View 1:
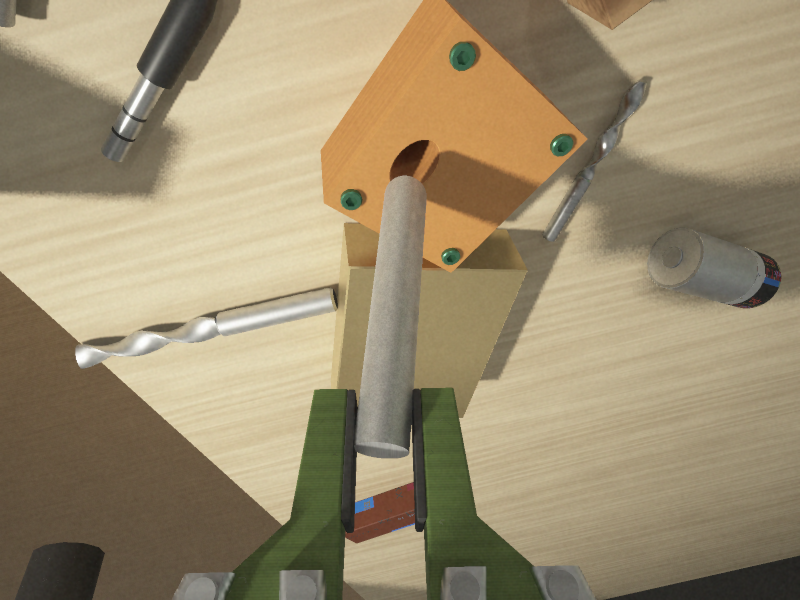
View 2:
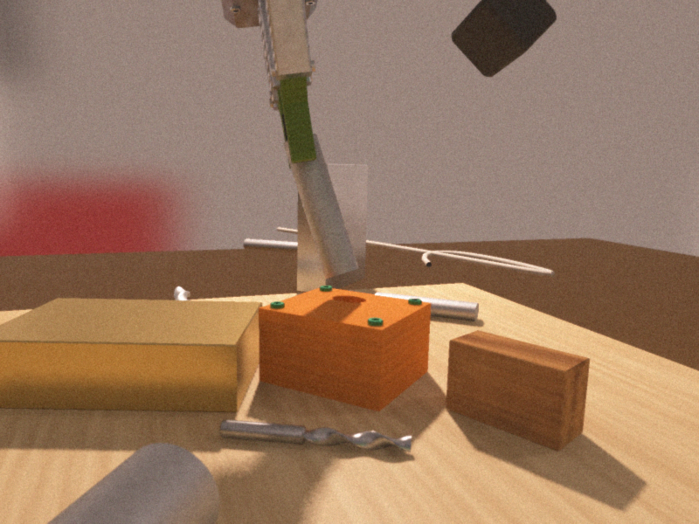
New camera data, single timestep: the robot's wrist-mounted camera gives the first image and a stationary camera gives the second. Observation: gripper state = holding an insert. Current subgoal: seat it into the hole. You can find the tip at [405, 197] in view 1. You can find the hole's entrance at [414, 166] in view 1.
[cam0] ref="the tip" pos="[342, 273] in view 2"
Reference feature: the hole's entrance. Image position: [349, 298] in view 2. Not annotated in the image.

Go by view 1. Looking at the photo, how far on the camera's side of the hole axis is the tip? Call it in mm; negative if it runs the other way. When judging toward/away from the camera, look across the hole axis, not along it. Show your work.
View 1: tip at [405, 197], hole at [414, 166]
View 2: tip at [342, 273], hole at [349, 298]
Let g be the gap along the axis, d the offset away from view 1's camera, and s the offset to the right in view 1
s ≈ -4.8 mm
In view 1 it looks 6.5 mm out along the axis: 0.5 g + 0.86 d + 0.03 s = 6.5
In view 2 it looks 11.4 mm out along the axis: 0.97 g - 0.1 d - 0.21 s = 11.4
Solving: g = 10.9 mm, d = 1.4 mm
Final answer: -1.4
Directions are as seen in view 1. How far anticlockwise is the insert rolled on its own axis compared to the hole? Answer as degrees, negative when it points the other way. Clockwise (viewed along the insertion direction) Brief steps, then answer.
Across its tip, its midline runs from [384, 196] to [426, 198]
Matched to the hole, that would run from [389, 187] to [421, 207]
So it's rolled about 38° anticlockwise
Final answer: 38
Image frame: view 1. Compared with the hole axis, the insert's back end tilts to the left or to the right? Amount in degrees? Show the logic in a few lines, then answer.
Tip at [405, 197]
50 mm back along its center line: [387, 382]
If it were straight, that would be at [448, 343]
The difference has a component of 74.7 px to the left
At about 5.07 px/mm, that's 74.7 / 5.07 = 14.7 mm
Its back end leans asin(14.7 / 50) = 17° that way, so its tip points to the right
Final answer: 17 degrees left
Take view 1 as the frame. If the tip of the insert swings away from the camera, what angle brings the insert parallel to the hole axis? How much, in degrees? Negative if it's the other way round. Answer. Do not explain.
13
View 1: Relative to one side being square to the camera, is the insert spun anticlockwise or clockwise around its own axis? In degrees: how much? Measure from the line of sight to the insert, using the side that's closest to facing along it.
3 degrees anticlockwise
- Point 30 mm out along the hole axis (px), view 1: [437, 231]
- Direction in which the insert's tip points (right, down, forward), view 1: [0.08, -0.87, 0.48]
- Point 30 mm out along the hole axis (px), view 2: [350, 232]
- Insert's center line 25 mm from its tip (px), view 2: [325, 221]
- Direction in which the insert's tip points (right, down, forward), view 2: [0.30, 0.95, -0.01]
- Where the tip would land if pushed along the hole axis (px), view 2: [341, 296]
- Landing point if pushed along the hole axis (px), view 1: [399, 176]
